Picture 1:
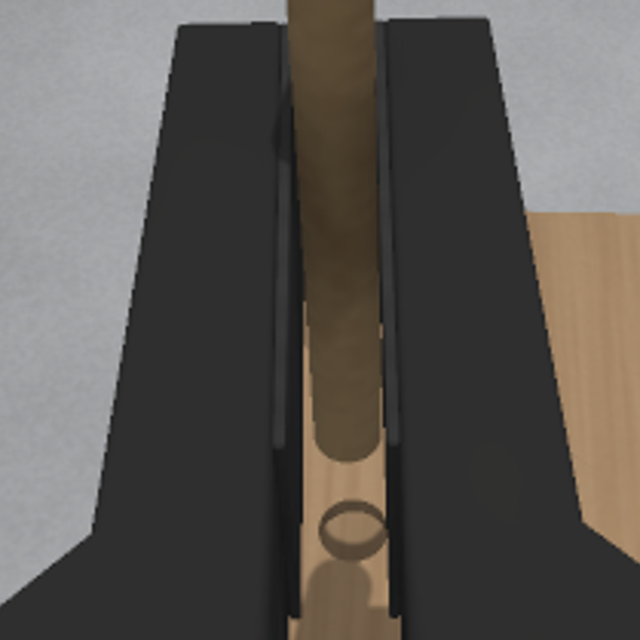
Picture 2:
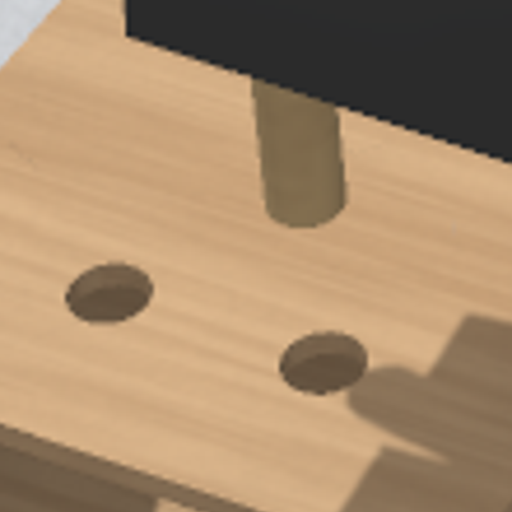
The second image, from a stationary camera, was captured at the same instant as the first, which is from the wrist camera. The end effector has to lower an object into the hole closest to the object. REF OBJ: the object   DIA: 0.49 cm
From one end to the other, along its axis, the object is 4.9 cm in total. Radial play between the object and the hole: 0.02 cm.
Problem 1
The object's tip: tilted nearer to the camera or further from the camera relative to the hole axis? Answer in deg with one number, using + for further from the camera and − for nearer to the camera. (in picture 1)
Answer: 0
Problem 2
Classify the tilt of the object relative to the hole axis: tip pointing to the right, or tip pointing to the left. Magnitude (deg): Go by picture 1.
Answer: 0°
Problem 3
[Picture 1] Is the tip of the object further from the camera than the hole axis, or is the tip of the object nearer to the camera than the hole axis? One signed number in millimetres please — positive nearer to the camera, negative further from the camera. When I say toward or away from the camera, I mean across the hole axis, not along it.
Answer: 0.0
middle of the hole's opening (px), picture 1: (353, 530)
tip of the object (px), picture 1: (348, 436)
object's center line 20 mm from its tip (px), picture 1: (340, 257)
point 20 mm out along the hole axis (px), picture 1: (346, 376)
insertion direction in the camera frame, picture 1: [0.02, 0.73, 0.69]
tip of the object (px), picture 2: (306, 205)
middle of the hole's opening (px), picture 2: (323, 362)
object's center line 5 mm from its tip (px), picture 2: (299, 140)
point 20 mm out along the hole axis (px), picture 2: (297, 109)
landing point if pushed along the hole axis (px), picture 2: (323, 363)
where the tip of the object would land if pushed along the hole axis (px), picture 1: (352, 530)
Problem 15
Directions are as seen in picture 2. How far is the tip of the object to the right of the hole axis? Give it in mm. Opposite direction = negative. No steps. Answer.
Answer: 0.0
